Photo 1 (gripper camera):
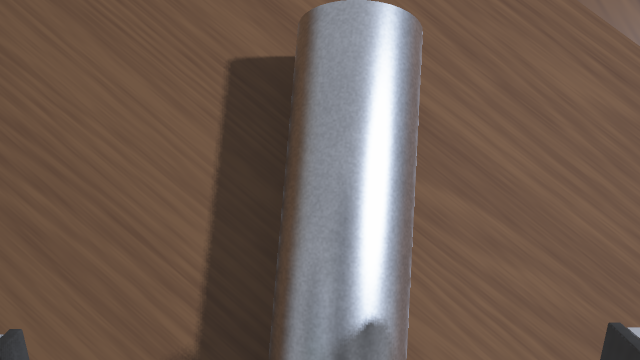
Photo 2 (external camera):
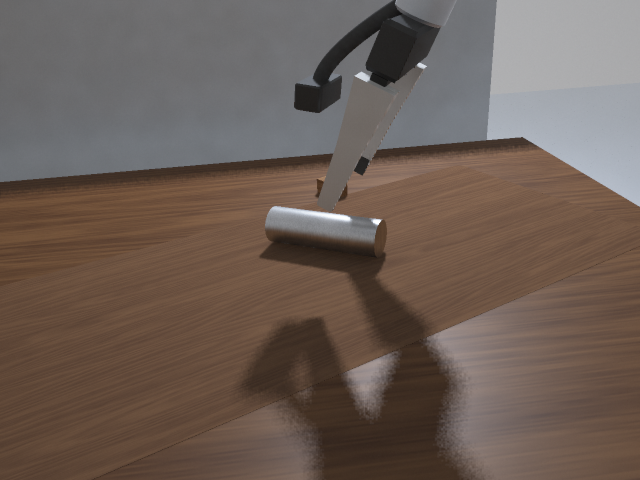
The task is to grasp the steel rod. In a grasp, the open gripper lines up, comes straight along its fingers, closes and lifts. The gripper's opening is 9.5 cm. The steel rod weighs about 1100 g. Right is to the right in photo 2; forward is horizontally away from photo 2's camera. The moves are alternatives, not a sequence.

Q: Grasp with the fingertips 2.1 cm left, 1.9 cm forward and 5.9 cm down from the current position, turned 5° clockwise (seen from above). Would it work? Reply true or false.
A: true

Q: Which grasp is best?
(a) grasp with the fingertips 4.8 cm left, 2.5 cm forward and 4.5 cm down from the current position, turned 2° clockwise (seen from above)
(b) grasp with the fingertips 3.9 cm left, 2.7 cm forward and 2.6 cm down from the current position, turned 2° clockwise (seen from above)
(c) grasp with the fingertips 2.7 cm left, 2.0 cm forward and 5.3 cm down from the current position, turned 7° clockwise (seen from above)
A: (c)

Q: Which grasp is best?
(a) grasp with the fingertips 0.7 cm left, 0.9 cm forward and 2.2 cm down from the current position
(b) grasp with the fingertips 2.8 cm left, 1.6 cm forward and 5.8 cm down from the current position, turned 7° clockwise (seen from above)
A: (b)

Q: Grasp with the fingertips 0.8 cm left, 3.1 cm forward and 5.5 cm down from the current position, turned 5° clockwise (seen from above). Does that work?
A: Yes
